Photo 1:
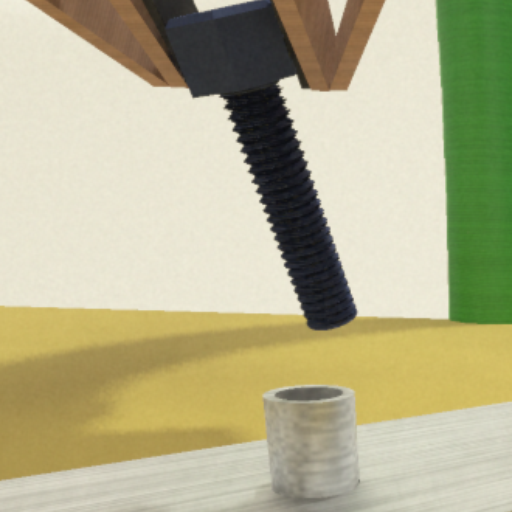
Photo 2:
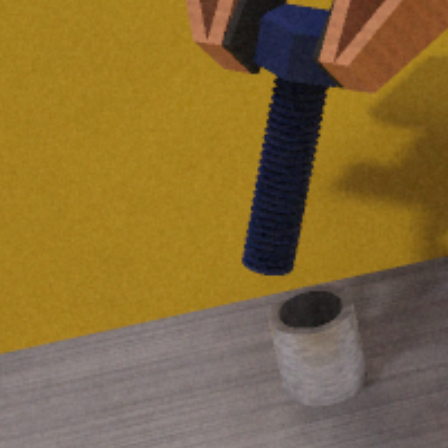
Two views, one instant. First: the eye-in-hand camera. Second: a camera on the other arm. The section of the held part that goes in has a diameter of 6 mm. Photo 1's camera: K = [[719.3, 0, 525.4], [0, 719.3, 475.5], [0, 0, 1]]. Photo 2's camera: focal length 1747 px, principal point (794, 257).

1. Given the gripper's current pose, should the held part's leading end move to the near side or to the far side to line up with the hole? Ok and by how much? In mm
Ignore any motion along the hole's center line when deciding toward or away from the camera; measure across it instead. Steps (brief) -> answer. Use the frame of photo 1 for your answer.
Photo 1: tip at (333, 319), hole at (309, 393)
Photo 2: tip at (267, 265), hole at (310, 309)
Let g be the gap along the axis, d the offset away from photo 1's camera, and s the offset to the right in photo 1
s ≈ 3.1 mm
In photo 1 it looks 8.2 mm out along the axis: 0.98 g + 0.2 d = 8.2
In photo 2 it looks 5.9 mm out along the axis: 0.82 g - 0.54 d + 0.21 s = 5.9
Solving: g = 7.9 mm, d = 2.3 mm
Answer: Near side, 2.3 mm
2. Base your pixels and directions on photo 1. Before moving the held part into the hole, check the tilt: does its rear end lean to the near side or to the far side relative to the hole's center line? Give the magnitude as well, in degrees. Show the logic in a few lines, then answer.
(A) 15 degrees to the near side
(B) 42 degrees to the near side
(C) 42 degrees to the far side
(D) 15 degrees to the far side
If it were straight, the held part would be seen about 84° from end-on
It's seen about 69° from end-on
Its rear end leans 84 - 69 = 15° to the near side, so its tip points to the far side
Answer: A
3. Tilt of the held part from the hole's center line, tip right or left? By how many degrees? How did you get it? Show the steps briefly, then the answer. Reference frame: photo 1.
Tip at (333, 319)
20 mm back along its center line: (264, 129)
If it were straight, that would be at (320, 123)
The difference has a component of 56.2 px left
At about 10.48 px/mm, that's 56.2 / 10.48 = 5.4 mm
Its rear end leans asin(5.4 / 20) = 16° that way, so its tip points right
Answer: Right, 16 degrees
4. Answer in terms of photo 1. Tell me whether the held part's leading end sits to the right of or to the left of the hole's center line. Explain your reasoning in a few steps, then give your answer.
Tip at (333, 319), hole at (309, 393)
Gap along the axis ≈ 7.9 mm
Pushed straight in, it lands at (337, 388)
Its miss has a component of 28.2 px right
Scale that way ≈ 9.07 px/mm
Offset = 28.2 / 9.07 = 3.1 mm
Answer: Right
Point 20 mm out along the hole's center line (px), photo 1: (295, 203)
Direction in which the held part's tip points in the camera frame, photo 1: [0.17, 0.79, 0.59]
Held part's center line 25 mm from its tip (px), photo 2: (305, 61)
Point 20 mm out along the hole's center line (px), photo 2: (281, 166)
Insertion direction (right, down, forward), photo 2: [0.01, 0.82, 0.58]
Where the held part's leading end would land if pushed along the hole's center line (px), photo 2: (279, 320)
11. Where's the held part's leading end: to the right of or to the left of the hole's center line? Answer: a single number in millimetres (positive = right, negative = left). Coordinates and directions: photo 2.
-3.7
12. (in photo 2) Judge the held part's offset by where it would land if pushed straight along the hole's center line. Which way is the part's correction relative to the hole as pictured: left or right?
Right
